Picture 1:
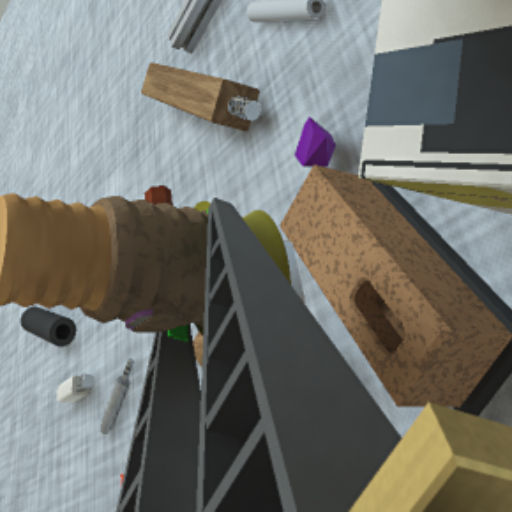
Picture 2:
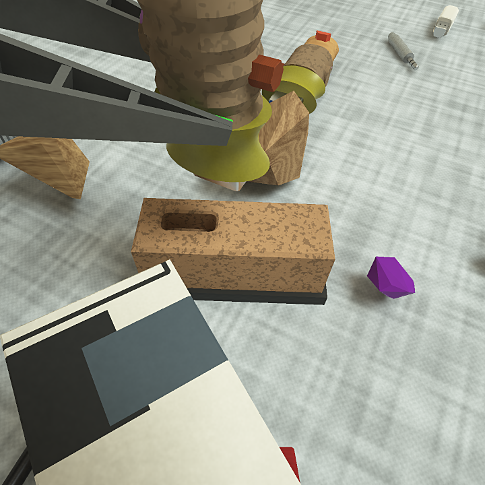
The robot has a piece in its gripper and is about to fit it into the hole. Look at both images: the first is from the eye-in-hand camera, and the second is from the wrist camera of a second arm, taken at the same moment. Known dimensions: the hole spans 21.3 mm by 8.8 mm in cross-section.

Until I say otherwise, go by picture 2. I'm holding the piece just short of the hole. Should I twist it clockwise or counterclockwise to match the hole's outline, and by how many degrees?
Counterclockwise, 27 degrees.
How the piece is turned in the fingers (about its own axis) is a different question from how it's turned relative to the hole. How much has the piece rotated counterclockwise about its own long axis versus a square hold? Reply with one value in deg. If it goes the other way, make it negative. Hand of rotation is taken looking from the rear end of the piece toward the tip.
-27
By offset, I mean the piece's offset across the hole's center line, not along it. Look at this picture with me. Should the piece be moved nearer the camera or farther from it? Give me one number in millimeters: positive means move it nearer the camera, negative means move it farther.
-2.2 mm
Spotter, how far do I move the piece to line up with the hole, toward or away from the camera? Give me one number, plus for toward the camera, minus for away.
-2.2 mm
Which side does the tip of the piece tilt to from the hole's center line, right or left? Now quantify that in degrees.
right, 3°
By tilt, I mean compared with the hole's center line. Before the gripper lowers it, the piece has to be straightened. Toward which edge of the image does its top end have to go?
Right
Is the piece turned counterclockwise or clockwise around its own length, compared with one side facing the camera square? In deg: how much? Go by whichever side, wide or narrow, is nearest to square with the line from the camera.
clockwise, 35°
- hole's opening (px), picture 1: [375, 315]
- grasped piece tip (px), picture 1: [292, 274]
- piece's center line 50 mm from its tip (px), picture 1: [131, 259]
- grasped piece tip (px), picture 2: [219, 177]
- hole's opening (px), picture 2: [188, 220]
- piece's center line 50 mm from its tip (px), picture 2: [202, 19]
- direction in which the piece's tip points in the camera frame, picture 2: [0.03, 0.57, 0.82]
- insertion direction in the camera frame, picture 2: [-0.02, 0.58, 0.81]
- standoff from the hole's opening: 2.35 cm
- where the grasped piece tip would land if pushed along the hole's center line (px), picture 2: [220, 222]
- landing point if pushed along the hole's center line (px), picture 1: [354, 282]
